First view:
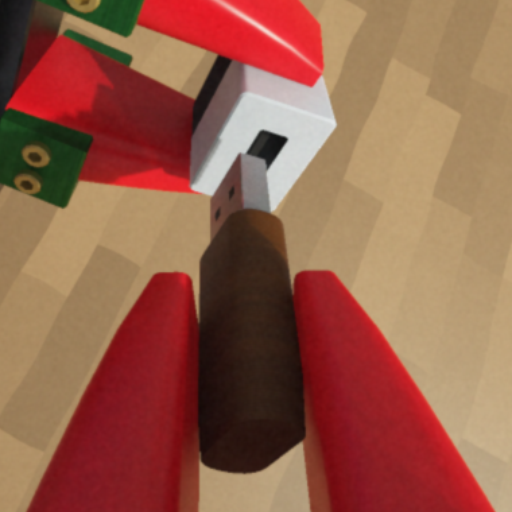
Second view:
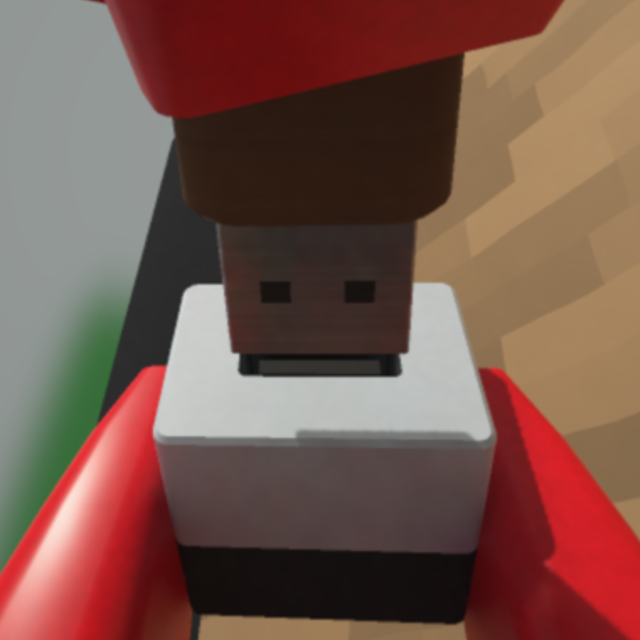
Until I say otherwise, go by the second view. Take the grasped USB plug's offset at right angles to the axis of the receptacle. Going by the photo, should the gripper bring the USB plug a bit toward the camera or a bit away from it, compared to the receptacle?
A bit away from the camera, 4.4 mm.
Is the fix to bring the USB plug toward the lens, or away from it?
Away from the lens, 4.4 mm.
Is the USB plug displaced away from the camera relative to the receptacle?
No
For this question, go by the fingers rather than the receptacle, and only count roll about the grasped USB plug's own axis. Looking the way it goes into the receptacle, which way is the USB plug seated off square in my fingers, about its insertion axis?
Clockwise
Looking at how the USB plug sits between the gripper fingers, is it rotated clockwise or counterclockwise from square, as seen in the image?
Clockwise
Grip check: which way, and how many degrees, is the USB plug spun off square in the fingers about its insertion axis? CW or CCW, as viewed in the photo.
CW 26°
